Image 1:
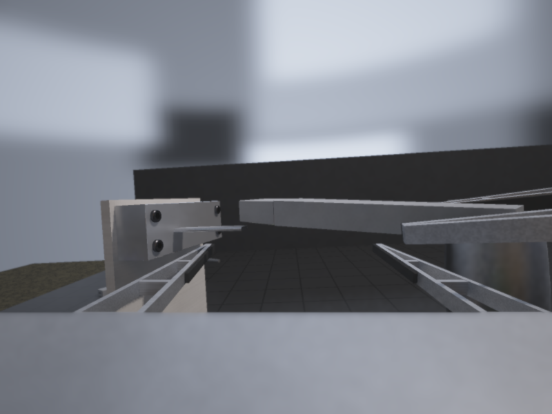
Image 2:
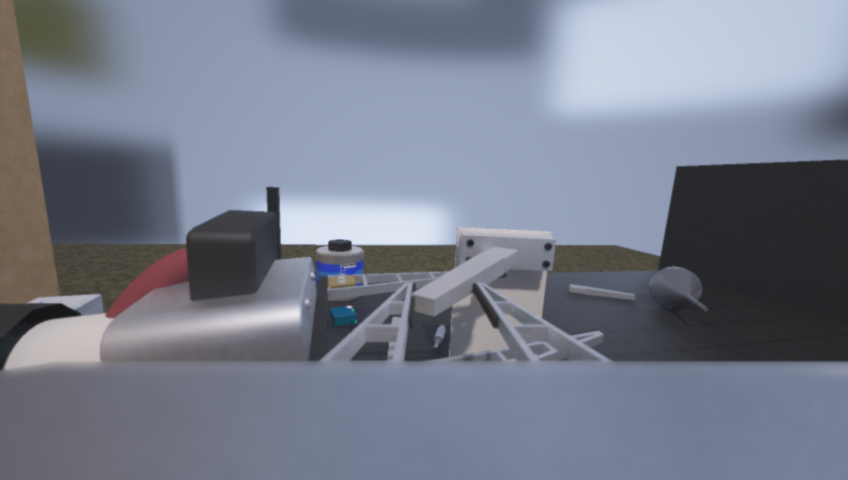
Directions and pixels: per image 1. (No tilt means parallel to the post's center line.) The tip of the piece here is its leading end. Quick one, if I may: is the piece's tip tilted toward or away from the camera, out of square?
Away
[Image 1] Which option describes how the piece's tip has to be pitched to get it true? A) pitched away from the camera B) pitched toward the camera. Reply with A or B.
B
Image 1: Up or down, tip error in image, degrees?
Up 4°
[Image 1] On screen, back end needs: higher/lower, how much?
Higher, 4°
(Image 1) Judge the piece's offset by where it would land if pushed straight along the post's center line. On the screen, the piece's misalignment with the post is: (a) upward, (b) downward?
(a) upward
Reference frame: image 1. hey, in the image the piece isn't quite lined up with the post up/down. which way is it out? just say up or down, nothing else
up
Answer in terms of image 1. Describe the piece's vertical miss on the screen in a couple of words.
Too far up
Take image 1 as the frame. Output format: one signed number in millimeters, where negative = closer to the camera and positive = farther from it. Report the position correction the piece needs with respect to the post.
1.4
